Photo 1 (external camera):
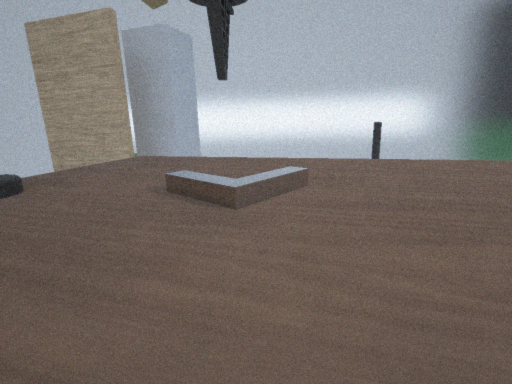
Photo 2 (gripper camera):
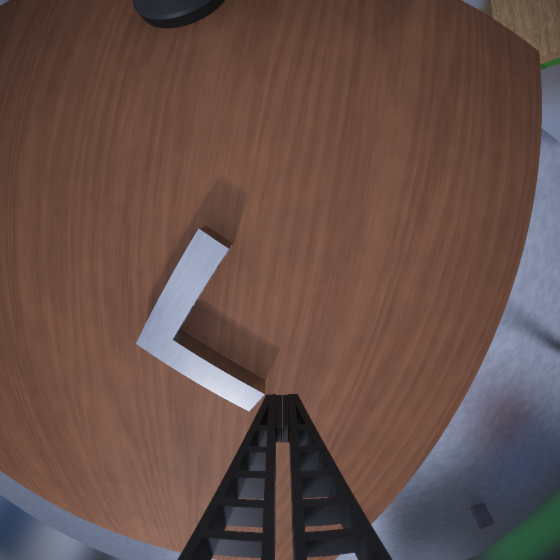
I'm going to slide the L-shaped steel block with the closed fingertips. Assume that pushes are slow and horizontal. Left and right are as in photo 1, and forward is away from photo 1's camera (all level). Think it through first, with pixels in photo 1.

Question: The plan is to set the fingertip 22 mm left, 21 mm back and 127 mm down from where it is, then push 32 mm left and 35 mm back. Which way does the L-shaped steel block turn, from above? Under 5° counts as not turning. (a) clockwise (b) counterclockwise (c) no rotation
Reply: Center of mass: (237, 185)
Path: (209, 180) to (178, 187)
Looking along the push, its line passes 68 mm right of the center of mass.
Pushing on the right turns it counterclockwise.
Answer: b
